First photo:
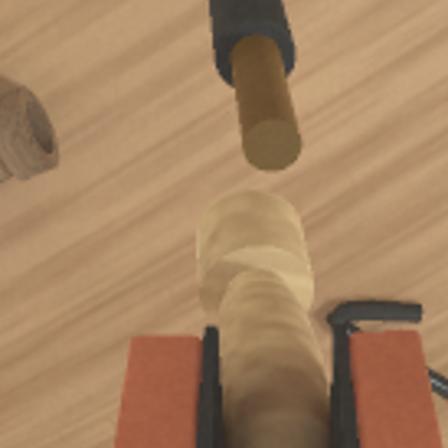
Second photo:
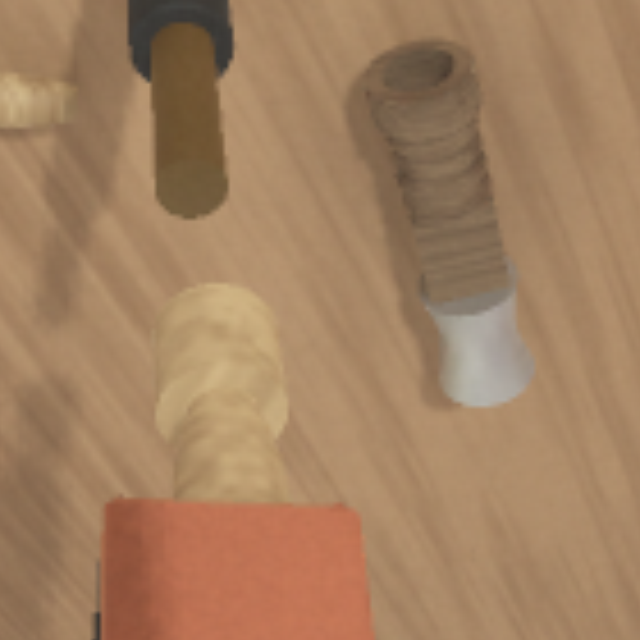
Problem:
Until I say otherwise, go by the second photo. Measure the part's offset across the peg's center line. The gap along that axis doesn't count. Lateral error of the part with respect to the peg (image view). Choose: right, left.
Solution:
Right
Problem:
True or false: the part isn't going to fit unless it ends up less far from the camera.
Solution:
True
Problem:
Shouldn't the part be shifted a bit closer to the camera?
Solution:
Yes
